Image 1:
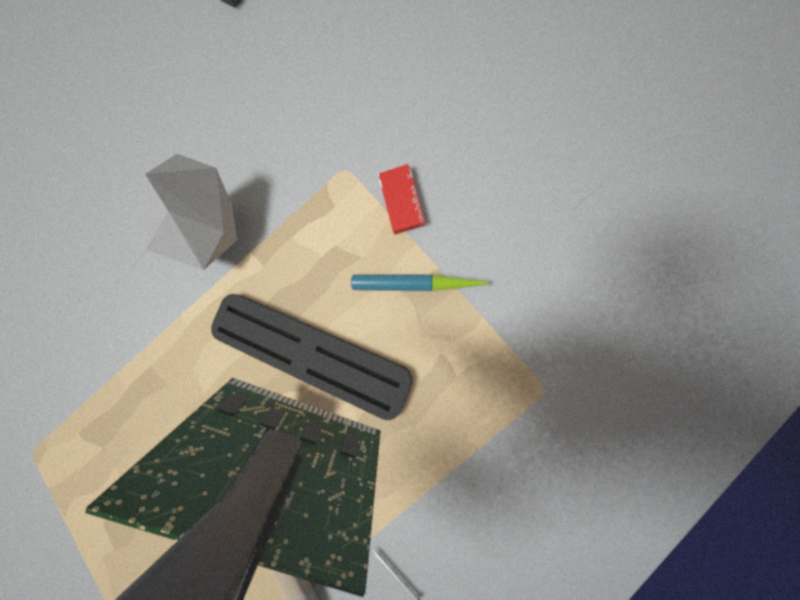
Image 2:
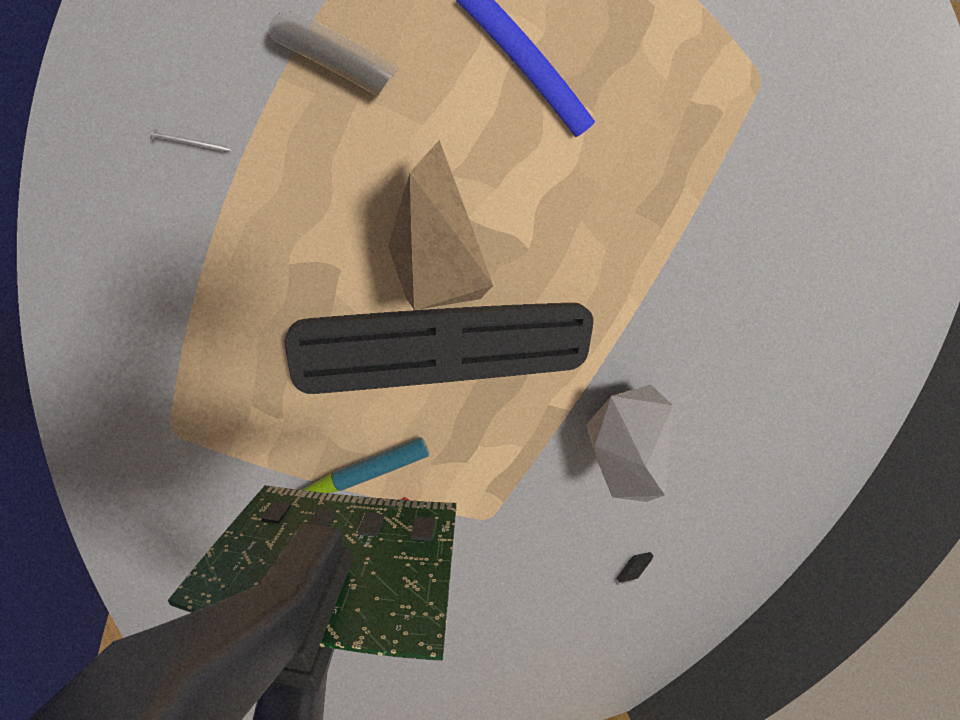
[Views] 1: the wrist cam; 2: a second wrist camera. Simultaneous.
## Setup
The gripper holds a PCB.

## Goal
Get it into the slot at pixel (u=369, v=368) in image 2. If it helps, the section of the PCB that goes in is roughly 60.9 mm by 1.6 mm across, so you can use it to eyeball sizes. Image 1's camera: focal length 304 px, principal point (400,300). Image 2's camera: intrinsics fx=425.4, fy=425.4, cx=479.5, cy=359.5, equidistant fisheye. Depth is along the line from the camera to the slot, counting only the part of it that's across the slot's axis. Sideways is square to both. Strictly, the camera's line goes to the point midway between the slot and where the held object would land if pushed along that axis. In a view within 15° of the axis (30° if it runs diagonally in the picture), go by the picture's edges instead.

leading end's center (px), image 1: (307,405)
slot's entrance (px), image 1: (356,366)
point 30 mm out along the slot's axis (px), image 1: (341,372)
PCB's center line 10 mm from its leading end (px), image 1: (299,421)
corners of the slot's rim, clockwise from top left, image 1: (316,345), (400,383), (398,388), (314,350)
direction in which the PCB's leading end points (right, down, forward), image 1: [0.00, -0.23, 0.97]
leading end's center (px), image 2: (355,497)
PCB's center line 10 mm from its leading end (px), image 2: (346,515)
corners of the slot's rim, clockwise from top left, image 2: (303,370), (435,359), (435,366), (304,377)
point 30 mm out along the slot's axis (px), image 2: (372,403)
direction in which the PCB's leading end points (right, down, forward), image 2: [0.00, -0.23, 0.97]
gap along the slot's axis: 85.0 mm
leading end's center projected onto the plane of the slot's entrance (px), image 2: (352,364)
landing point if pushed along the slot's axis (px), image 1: (365,375)
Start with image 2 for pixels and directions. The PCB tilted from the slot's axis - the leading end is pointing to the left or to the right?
right
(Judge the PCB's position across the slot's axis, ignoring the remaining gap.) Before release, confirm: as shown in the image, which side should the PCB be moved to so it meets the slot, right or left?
Right
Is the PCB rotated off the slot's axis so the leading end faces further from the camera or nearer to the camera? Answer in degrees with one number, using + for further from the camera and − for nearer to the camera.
14.0
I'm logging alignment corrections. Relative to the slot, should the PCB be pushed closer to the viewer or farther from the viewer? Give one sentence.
It should be pushed farther from the viewer.
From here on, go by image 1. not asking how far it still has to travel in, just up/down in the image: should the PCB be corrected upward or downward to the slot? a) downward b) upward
b
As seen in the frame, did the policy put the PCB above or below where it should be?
Below
